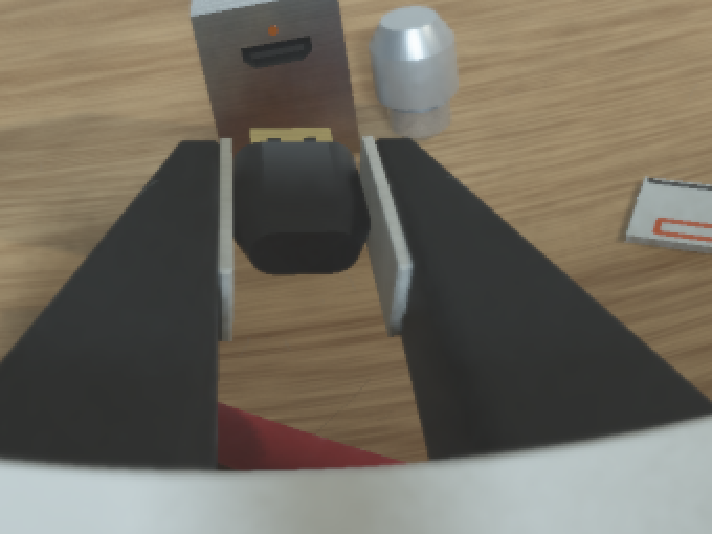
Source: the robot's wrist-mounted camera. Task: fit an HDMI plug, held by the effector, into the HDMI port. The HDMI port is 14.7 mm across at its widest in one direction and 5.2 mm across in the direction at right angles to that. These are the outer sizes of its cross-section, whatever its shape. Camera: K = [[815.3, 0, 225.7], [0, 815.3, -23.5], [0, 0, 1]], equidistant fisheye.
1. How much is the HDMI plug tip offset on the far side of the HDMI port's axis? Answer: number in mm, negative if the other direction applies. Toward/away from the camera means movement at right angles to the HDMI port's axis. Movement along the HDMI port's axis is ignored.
+2.9
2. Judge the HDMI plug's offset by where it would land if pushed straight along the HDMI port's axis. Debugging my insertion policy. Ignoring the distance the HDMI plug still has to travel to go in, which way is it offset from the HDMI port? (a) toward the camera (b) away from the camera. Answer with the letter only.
b
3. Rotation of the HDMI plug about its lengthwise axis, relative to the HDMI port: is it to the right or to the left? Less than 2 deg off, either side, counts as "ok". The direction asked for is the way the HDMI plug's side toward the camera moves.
right
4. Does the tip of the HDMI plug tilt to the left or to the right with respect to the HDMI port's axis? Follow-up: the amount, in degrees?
0 deg
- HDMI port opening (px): [277, 53]
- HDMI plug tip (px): [289, 138]
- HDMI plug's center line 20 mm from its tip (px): [298, 203]
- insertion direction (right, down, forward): [0.00, -0.33, 0.94]
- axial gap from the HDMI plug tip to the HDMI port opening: 29.9 mm
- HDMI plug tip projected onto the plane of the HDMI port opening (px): [279, 65]
